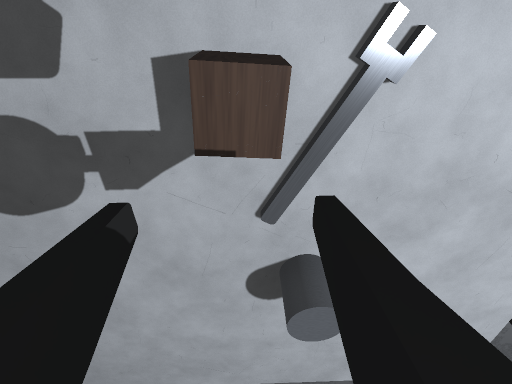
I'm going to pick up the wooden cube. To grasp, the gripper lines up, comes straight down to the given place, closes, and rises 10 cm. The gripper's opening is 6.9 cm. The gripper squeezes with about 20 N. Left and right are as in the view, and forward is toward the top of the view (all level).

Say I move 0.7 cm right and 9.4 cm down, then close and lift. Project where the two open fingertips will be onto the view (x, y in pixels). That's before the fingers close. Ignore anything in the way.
(192, 131) and (294, 128)

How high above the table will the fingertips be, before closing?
1.4 cm

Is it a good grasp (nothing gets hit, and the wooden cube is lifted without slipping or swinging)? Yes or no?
Yes

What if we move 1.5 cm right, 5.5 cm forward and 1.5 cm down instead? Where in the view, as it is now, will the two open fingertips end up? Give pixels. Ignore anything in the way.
(156, 50) and (368, 45)

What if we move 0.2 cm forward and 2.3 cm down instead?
(151, 181) and (303, 176)

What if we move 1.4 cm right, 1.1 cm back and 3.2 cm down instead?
(188, 194) and (324, 189)

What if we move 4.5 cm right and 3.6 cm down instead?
(249, 171) and (385, 166)
